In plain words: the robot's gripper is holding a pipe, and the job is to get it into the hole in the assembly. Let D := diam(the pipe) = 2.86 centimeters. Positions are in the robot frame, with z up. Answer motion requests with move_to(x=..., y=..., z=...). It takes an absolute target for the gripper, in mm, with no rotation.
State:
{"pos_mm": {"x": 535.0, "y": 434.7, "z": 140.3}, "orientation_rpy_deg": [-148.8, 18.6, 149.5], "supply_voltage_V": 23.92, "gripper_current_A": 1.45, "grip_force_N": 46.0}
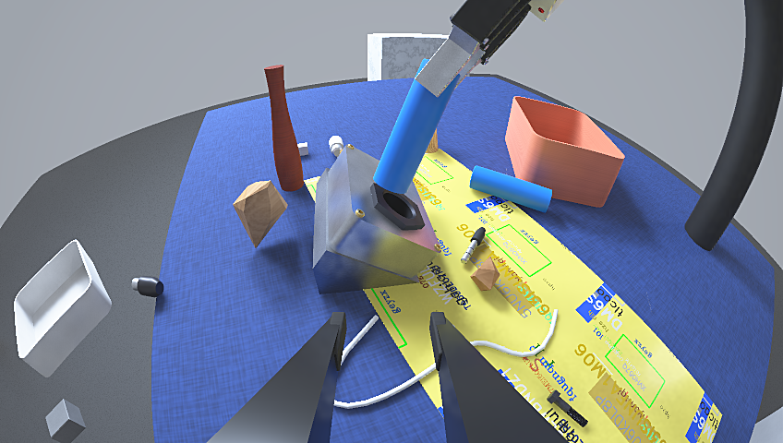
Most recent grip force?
46.0 N
